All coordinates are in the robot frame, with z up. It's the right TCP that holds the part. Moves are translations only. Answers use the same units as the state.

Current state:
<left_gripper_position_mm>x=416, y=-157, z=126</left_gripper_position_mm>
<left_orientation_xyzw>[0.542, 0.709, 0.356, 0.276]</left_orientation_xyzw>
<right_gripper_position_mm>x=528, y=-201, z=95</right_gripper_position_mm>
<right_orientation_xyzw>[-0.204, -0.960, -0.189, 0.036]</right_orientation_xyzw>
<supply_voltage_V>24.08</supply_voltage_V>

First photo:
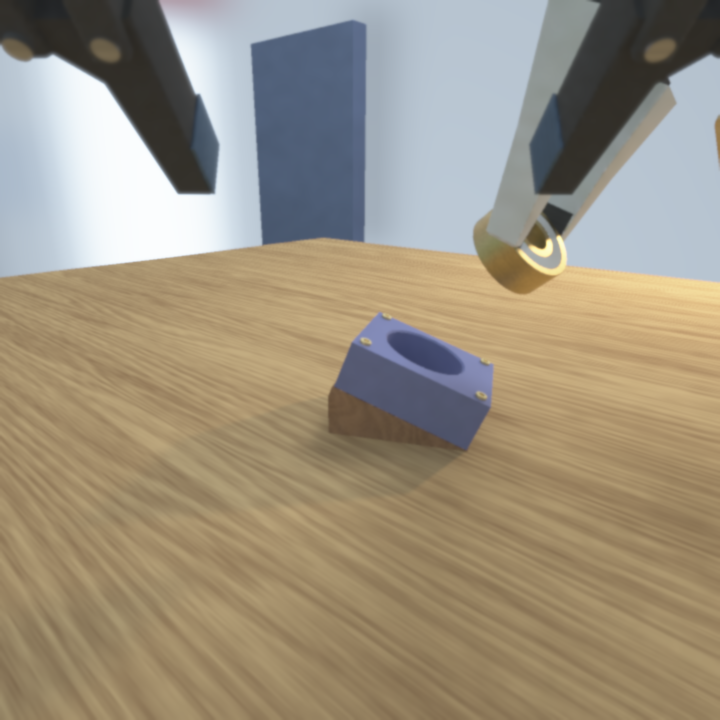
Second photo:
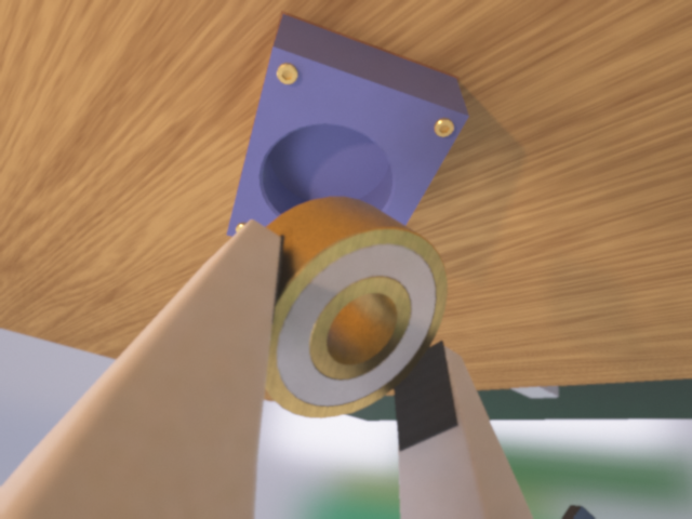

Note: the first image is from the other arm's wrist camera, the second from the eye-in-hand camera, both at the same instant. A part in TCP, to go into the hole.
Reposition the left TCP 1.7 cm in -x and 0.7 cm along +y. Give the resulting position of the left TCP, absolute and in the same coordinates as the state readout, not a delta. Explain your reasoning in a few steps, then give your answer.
Now at x=416, y=-157, z=126
Move by x=-17, y=7, z=0
x: 416 - 17 = 399
y: -157 + 7 = -150
z: 126 + 0 = 126
So: x=399, y=-150, z=126
